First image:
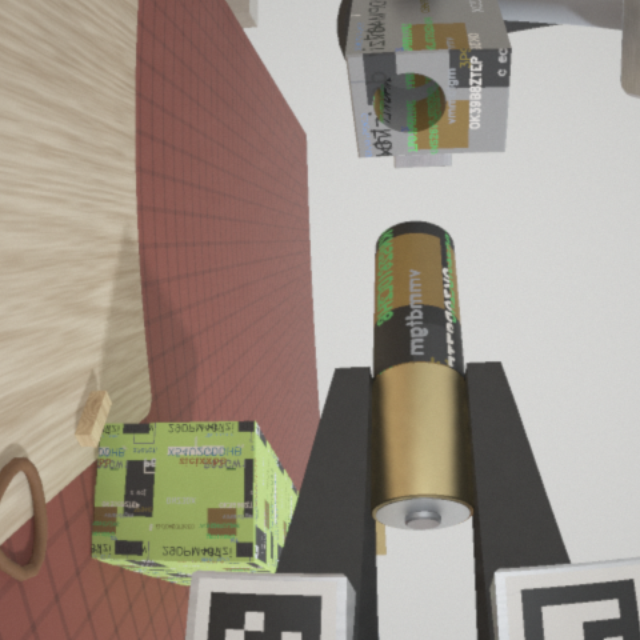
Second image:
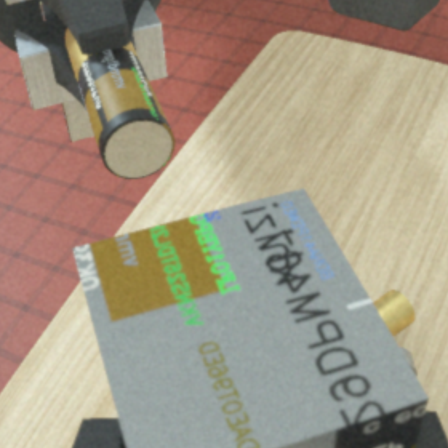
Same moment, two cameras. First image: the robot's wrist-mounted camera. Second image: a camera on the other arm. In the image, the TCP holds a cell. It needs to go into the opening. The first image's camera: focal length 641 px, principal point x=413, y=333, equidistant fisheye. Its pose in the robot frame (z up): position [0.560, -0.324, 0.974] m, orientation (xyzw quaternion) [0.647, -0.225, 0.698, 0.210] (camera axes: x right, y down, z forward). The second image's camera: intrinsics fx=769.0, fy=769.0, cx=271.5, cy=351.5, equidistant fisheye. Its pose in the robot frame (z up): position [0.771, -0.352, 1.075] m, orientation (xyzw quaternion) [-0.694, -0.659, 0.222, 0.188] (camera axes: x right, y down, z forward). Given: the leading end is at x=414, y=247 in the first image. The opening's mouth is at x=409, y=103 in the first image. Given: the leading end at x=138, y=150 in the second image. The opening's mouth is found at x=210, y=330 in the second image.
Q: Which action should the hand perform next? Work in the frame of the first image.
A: It's lined up and straight, so push it straight in.
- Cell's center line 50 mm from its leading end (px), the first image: x=423, y=515
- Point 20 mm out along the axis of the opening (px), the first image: x=411, y=155
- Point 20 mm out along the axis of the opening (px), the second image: x=175, y=241
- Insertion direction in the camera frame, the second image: [0.34, 0.74, -0.58]
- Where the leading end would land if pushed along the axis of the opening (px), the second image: x=210, y=330
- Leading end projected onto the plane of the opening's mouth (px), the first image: x=410, y=103
